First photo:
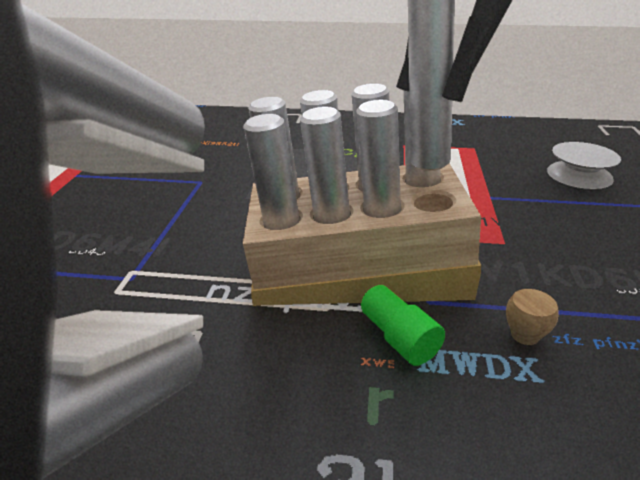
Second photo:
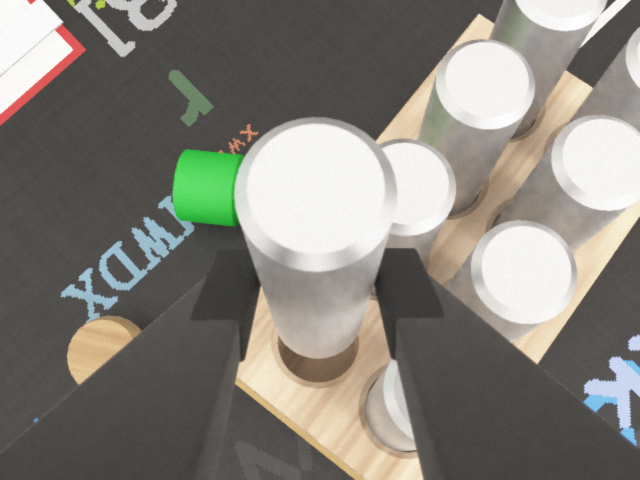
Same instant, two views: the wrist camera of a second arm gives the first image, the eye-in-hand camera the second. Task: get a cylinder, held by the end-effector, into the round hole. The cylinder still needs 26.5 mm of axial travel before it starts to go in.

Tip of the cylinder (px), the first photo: (430, 163)
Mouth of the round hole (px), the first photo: (433, 200)
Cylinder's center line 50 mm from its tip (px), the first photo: (430, 79)
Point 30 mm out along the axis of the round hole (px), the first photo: (433, 156)
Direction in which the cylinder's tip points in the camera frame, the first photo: [0.12, 0.83, 0.55]
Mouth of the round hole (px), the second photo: (318, 340)
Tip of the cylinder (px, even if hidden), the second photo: (318, 315)
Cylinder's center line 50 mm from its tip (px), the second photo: (317, 270)
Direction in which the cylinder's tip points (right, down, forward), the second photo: [0.00, 0.27, 0.96]
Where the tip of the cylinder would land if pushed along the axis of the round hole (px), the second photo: (318, 331)
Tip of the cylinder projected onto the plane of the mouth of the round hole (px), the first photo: (430, 202)

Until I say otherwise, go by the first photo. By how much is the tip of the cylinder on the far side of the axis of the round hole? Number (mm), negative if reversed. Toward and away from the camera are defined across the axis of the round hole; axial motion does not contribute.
-2.1

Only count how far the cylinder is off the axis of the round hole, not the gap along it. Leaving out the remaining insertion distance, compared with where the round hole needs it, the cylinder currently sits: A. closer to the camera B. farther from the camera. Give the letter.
A

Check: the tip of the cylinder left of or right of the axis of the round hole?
Left

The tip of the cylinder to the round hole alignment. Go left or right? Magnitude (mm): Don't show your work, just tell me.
Right, 1.8 mm
